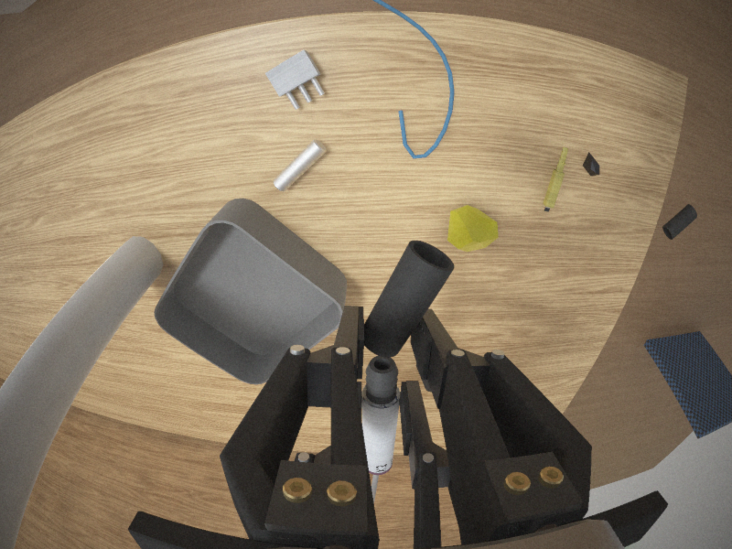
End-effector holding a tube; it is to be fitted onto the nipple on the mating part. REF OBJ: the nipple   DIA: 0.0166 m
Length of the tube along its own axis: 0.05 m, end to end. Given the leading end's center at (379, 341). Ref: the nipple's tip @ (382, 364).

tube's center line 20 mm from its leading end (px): (398, 310)
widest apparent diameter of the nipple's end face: 26 px
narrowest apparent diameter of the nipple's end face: 18 px
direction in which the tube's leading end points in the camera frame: [-0.39, 0.78, 0.49]
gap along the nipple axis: 14 mm
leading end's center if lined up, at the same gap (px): (383, 343)
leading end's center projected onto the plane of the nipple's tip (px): (379, 361)
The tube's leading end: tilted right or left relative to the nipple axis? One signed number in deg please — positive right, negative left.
-24
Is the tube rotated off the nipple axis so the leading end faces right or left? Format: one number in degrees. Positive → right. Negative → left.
-24
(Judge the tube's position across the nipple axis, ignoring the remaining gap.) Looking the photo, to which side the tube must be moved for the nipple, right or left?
Right
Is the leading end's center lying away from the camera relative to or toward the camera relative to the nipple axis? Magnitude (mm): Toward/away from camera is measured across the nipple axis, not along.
away, 2 mm
